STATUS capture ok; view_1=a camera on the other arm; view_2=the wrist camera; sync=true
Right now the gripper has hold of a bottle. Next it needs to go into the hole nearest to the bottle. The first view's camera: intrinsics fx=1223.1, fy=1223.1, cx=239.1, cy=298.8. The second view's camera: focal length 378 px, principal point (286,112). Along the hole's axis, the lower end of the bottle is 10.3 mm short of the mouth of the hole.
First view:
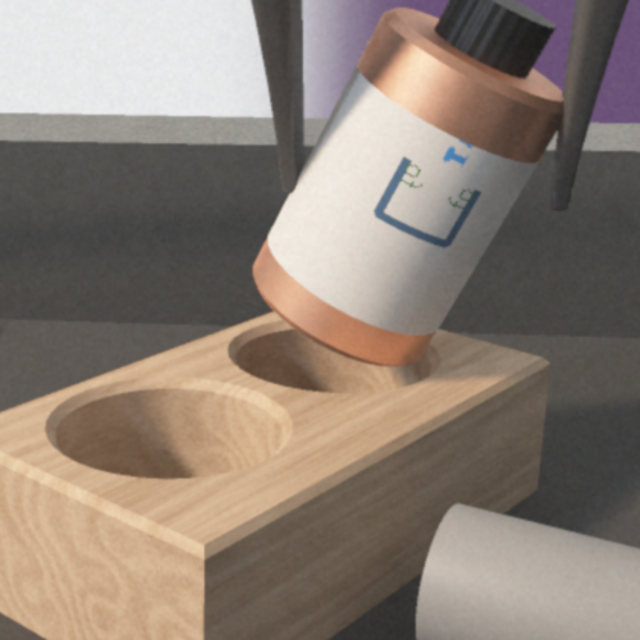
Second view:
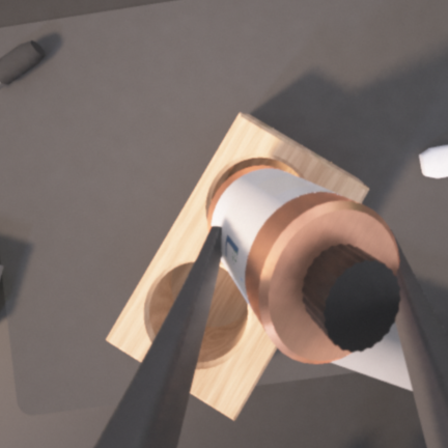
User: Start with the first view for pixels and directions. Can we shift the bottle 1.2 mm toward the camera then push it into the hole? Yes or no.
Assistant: No. That move goes the wrong way. Tilt the bottle's back end 24° left and 5° away from the camera, pivoting on its leading end. Move the bottle 1.2 mm away from the camera. Then guide it straight in.
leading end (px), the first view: (335,313)
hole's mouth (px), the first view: (333,352)
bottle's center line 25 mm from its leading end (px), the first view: (384,226)
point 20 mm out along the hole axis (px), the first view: (337,273)
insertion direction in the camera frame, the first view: [-0.02, 0.95, 0.31]
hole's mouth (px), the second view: (259,207)
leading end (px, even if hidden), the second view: (257,215)
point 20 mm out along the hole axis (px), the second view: (254,218)
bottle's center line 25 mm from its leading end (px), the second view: (278,233)
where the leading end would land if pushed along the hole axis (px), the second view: (259,210)
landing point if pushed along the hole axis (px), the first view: (333,354)
